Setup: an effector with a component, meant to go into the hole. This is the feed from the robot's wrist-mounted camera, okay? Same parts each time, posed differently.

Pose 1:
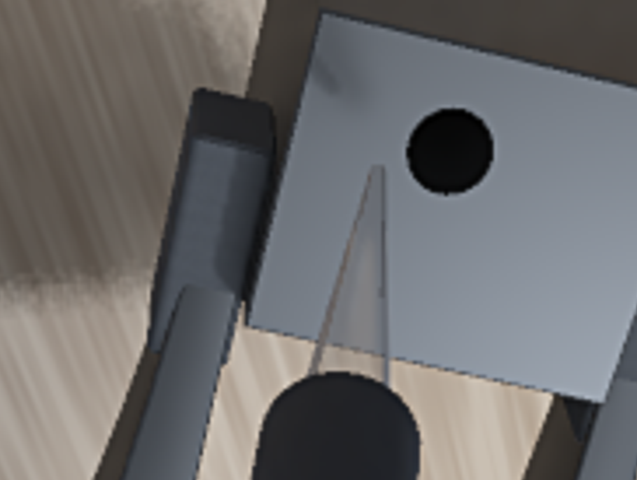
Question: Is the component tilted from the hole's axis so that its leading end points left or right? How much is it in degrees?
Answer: 6.9° right
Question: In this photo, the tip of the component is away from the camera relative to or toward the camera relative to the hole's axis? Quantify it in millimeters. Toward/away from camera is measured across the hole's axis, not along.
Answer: 3 mm toward
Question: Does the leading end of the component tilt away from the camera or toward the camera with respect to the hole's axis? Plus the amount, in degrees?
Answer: 1.0° toward

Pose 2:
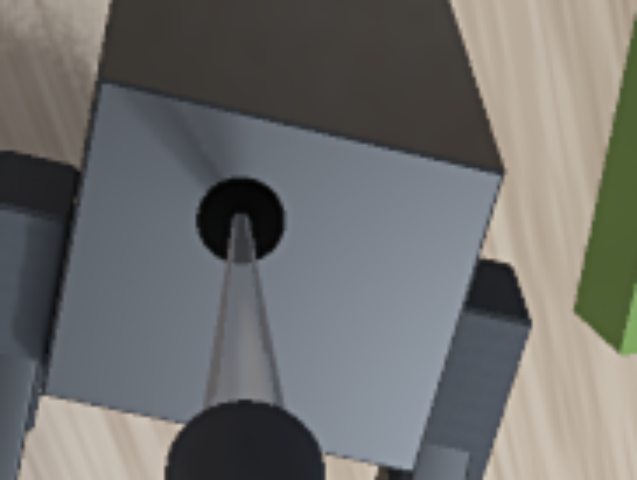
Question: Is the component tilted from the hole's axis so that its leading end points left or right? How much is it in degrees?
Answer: 0.0°
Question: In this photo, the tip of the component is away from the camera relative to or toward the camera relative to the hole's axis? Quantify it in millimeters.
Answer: 0 mm
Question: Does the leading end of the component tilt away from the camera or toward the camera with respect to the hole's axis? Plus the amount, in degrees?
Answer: 0.0°

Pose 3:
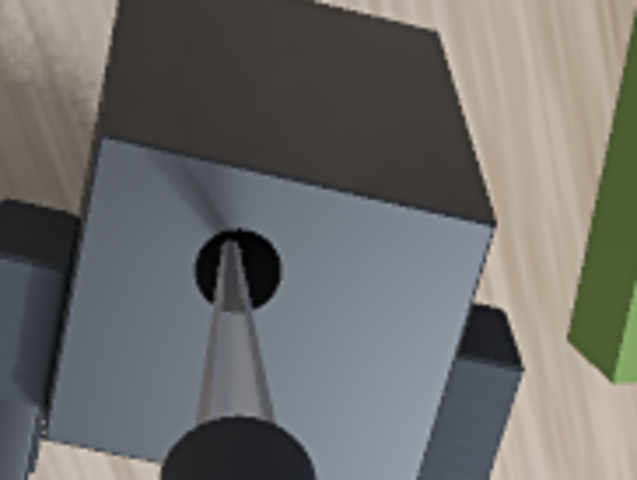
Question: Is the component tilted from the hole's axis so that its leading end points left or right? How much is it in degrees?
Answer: 0.4° left
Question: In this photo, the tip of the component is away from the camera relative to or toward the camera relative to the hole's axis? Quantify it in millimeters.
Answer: 3 mm toward
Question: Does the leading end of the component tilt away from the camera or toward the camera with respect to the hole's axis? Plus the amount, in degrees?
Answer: 1.1° away

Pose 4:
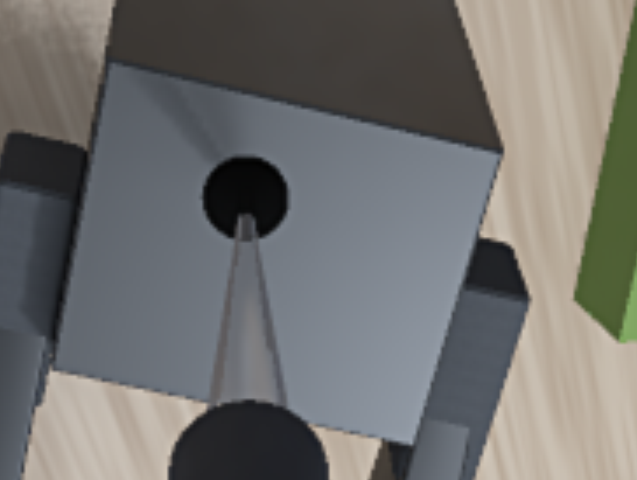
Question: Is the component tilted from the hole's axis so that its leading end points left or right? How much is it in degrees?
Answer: 0.2° right
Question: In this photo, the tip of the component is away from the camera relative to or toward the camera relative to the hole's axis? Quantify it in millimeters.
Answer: 0 mm
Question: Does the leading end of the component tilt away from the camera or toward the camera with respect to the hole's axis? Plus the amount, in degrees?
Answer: 0.0°

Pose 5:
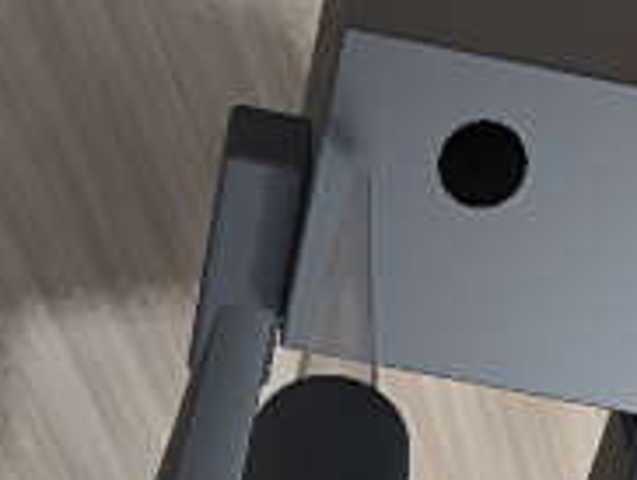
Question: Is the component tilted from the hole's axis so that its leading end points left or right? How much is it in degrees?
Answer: 2.6° right
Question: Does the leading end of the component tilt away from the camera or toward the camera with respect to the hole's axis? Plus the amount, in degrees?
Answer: 1.8° toward

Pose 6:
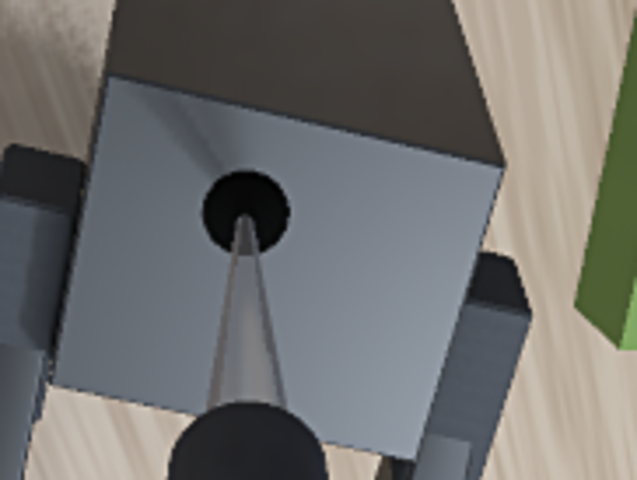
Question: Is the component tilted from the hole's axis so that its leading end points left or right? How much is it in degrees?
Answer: 0.2° right
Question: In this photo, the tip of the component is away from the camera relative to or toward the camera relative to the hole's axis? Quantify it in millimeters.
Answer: 0 mm
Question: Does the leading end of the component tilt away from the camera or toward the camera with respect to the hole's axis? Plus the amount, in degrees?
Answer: 0.1° away

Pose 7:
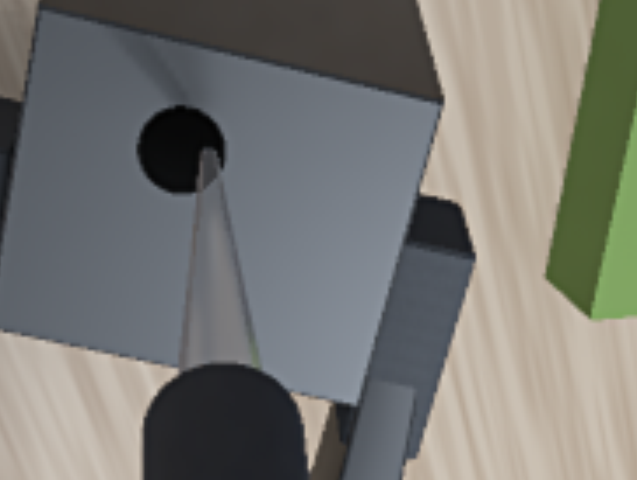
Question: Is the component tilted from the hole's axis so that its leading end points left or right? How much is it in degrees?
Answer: 1.6° left
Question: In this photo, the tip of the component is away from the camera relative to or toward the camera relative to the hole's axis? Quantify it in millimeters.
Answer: 1 mm toward
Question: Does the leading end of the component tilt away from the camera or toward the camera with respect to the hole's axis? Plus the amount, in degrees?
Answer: 3.3° toward
